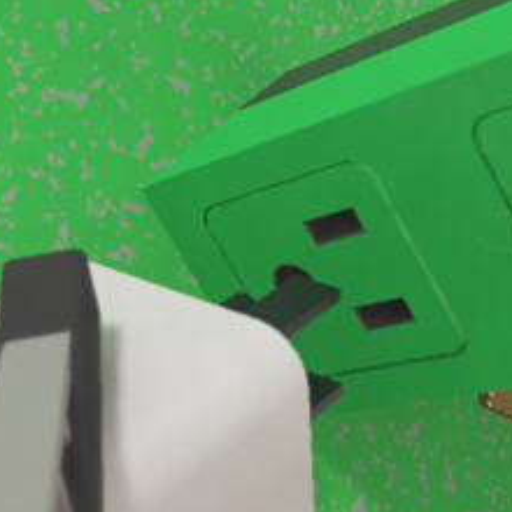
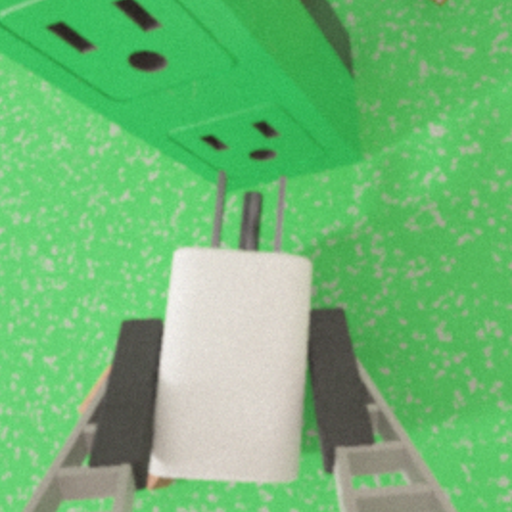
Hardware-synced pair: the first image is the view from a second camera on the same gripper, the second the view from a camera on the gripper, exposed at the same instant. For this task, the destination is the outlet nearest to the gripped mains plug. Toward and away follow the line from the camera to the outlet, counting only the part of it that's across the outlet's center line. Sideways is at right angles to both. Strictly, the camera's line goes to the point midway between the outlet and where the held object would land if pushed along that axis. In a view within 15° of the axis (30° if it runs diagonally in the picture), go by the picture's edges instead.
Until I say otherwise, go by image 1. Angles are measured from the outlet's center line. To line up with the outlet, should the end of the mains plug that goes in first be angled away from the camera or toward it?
toward
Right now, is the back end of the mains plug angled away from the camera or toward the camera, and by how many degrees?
Toward the camera, 3 degrees
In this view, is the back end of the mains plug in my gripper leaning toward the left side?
Yes
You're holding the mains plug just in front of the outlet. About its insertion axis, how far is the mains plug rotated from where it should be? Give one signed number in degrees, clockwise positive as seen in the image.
+27°
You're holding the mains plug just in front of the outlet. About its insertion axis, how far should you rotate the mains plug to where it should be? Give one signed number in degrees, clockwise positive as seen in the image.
-27°
